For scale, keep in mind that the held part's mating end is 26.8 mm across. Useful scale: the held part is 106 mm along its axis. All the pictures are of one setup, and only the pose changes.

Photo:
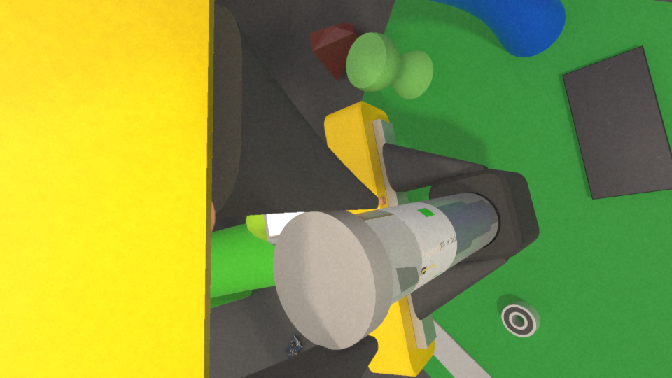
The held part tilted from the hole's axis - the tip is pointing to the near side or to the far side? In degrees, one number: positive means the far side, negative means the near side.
-1
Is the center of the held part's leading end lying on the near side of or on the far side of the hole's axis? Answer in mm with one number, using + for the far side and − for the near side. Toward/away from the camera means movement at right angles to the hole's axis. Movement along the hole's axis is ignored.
0
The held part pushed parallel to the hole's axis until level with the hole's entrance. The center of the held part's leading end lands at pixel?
[470, 220]
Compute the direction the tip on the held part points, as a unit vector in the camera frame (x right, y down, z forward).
[0.64, -0.06, 0.77]

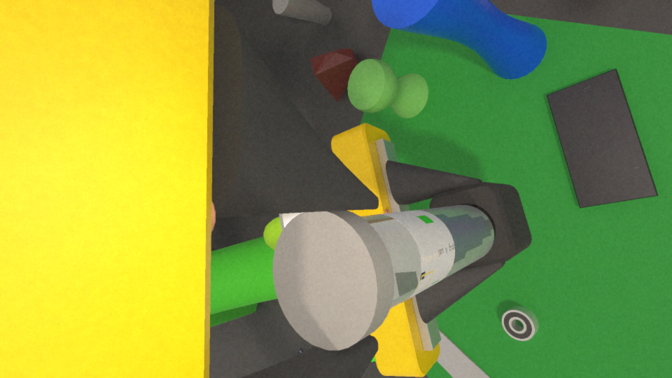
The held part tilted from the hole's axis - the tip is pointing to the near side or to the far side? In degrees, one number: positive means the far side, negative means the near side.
0
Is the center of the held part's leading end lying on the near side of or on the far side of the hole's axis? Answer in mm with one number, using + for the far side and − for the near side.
-4
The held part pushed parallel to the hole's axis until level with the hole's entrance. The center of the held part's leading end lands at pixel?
[476, 229]
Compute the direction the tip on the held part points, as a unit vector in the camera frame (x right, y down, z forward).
[0.62, 0.00, 0.78]
